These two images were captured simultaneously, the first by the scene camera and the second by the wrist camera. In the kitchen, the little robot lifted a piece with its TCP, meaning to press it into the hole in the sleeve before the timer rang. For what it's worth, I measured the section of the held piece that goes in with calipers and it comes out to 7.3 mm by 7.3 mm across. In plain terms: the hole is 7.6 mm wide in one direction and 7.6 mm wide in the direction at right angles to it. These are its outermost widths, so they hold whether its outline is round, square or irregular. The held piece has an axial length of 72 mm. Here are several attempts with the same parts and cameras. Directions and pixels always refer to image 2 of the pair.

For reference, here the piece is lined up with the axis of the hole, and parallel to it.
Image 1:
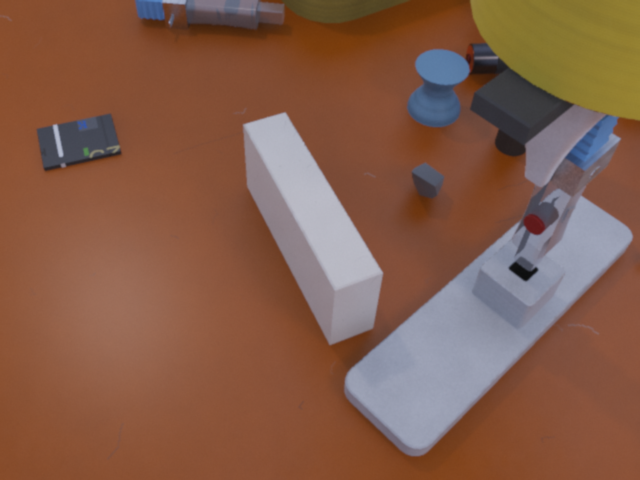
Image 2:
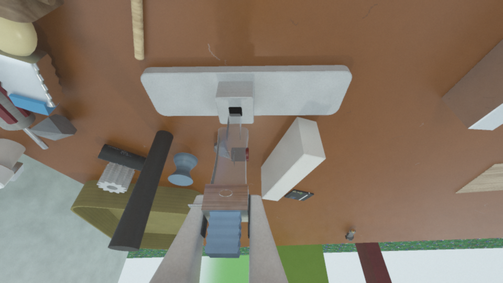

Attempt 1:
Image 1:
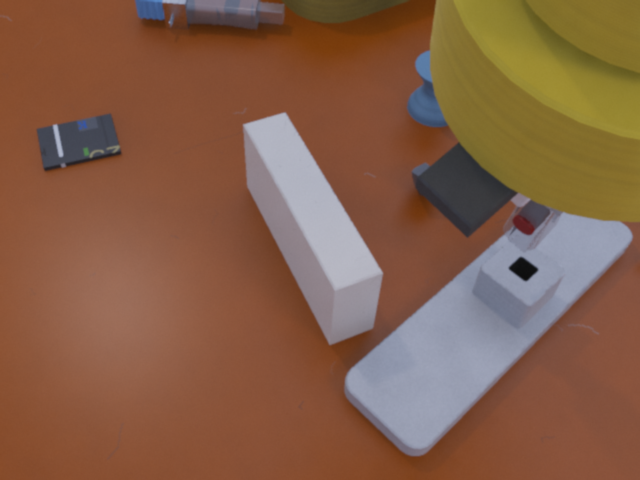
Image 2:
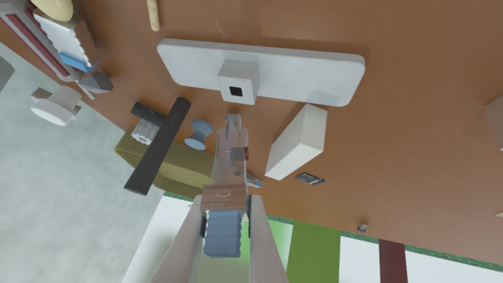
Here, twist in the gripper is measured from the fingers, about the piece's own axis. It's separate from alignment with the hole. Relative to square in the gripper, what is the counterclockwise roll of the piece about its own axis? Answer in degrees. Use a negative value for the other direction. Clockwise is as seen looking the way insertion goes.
5
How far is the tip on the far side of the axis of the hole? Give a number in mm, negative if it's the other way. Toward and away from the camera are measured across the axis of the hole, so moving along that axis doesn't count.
1.3
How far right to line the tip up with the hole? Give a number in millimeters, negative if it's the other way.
-4.9
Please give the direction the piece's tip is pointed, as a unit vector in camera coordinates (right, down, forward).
[0.01, -0.78, 0.62]

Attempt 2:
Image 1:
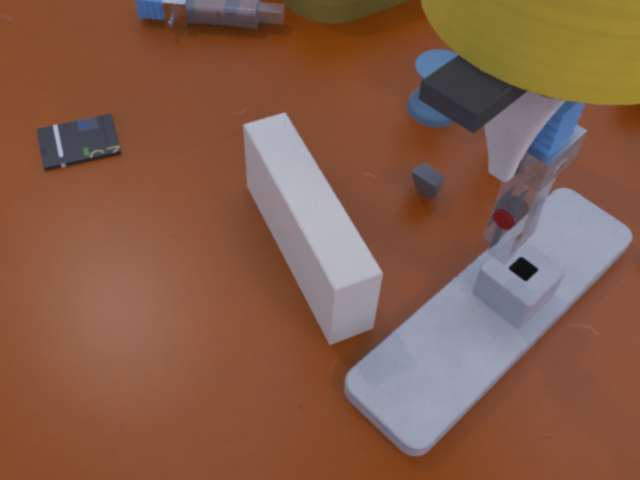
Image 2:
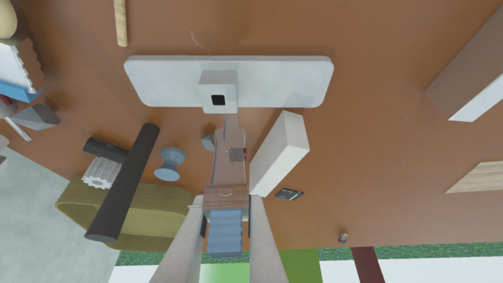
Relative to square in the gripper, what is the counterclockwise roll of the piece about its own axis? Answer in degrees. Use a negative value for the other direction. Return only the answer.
0
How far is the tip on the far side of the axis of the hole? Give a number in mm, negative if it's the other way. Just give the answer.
4.2
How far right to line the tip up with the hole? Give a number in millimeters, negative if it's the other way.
-9.3
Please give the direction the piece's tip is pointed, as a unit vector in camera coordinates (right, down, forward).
[-0.03, -0.77, 0.64]

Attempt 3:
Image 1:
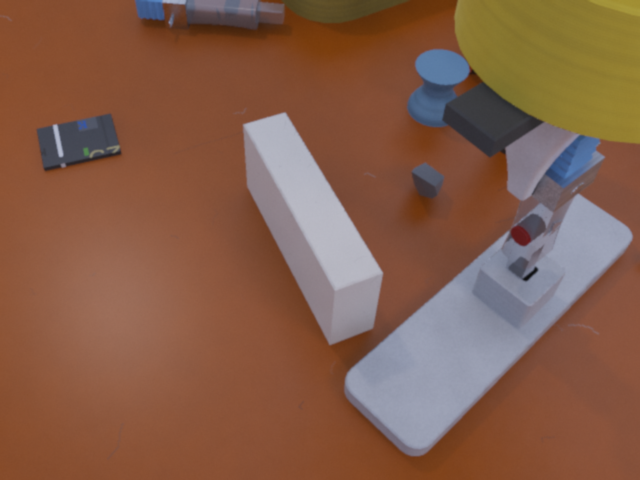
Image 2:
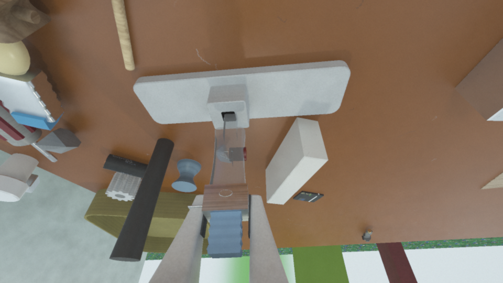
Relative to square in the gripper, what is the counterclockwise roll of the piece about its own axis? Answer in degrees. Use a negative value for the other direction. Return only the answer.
0
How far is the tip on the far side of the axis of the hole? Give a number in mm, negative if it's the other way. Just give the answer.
0.8
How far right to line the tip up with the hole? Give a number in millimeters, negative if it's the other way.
-1.4
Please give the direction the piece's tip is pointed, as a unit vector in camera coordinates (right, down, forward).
[-0.03, -0.78, 0.62]

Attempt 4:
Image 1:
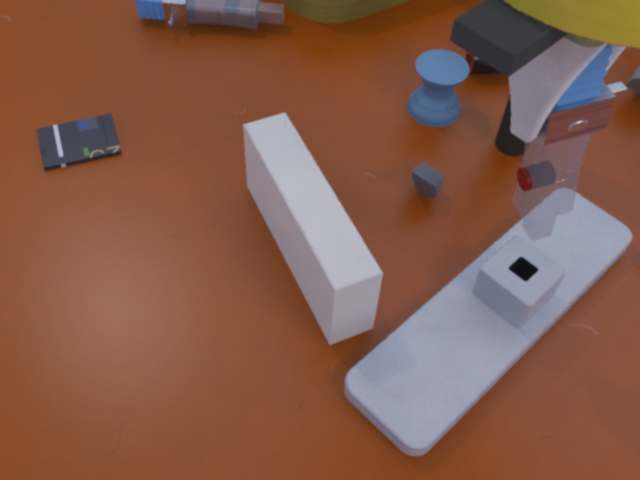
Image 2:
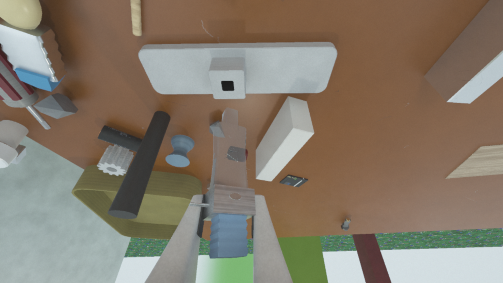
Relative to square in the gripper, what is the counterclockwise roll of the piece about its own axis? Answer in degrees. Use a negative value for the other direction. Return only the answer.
-28
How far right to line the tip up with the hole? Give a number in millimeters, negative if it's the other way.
-3.4
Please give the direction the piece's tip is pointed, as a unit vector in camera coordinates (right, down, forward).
[-0.05, -0.85, 0.53]
